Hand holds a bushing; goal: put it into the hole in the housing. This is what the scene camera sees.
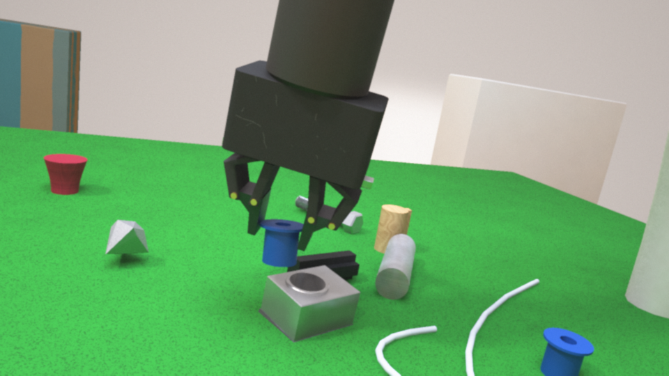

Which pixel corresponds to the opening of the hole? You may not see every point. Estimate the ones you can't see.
(307, 281)
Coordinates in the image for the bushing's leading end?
(279, 261)
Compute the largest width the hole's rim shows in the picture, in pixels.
37 px
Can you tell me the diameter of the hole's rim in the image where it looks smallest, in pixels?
17 px
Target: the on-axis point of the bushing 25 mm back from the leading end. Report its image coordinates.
(282, 229)
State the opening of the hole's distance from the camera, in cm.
39.7 cm
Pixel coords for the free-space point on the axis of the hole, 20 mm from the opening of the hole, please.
(312, 258)
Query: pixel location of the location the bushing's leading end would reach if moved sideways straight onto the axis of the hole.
(311, 265)
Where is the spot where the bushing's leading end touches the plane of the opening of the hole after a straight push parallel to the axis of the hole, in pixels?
(276, 277)
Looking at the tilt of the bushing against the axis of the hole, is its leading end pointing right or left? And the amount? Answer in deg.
Right, 5°
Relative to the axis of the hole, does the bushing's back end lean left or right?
Left
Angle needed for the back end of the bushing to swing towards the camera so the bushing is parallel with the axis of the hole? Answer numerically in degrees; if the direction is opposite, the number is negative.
+10
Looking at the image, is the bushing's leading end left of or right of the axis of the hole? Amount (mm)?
Left, 24.3 mm
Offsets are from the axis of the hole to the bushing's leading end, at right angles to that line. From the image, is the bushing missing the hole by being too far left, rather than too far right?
Yes
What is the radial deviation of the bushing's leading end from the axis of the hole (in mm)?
24.6 mm
